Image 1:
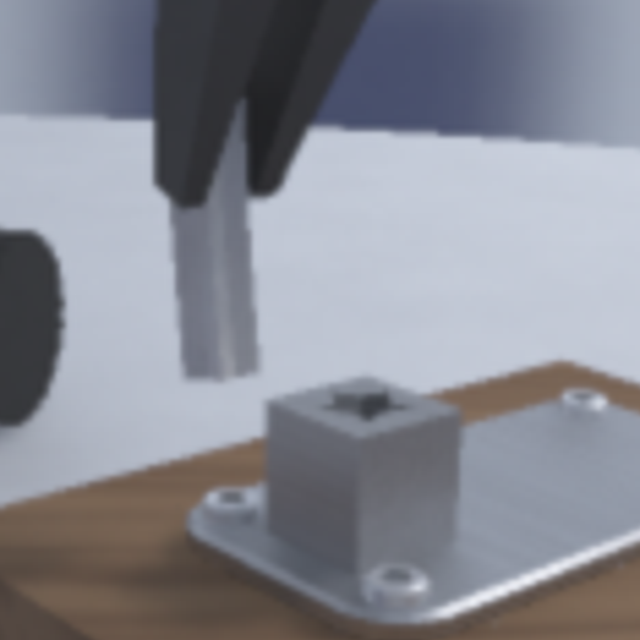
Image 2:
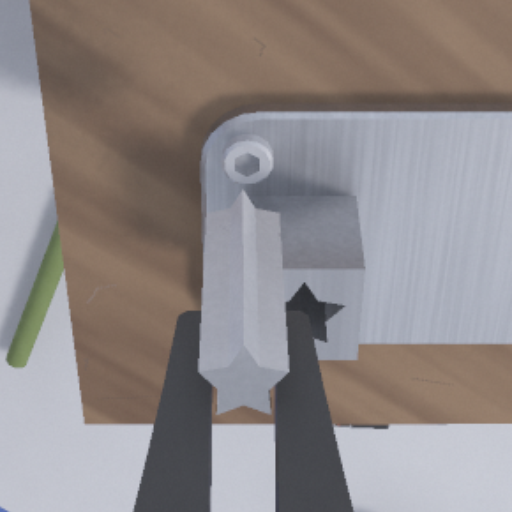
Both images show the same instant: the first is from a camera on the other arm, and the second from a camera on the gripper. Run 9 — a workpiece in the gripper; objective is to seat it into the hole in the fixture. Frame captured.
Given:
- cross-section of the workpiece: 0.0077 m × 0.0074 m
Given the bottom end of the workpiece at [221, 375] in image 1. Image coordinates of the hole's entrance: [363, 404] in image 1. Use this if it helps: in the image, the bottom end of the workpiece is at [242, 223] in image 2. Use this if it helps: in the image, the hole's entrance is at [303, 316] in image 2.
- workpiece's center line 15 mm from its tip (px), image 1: [210, 225]
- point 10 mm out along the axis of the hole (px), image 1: [367, 304]
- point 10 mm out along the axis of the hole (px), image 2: [306, 376]
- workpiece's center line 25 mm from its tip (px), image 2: [243, 354]
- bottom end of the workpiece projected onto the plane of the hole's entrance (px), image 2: [242, 219]
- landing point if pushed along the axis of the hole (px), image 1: [221, 382]

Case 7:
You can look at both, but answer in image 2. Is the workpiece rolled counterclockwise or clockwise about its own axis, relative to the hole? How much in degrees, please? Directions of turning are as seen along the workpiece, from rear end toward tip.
0.0°

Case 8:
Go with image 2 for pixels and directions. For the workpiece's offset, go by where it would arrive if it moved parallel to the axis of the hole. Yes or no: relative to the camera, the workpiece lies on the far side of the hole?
No

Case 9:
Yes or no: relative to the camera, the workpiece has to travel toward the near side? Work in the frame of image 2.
No

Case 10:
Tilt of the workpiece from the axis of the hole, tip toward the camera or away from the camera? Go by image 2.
away

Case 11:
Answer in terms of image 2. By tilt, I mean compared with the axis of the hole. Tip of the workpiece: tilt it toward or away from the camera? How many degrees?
Toward, 8.9°

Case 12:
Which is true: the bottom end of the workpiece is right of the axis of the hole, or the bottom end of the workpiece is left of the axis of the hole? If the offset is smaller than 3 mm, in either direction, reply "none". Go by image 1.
left

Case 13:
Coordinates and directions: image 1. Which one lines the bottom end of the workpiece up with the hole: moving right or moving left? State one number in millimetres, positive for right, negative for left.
+14.1
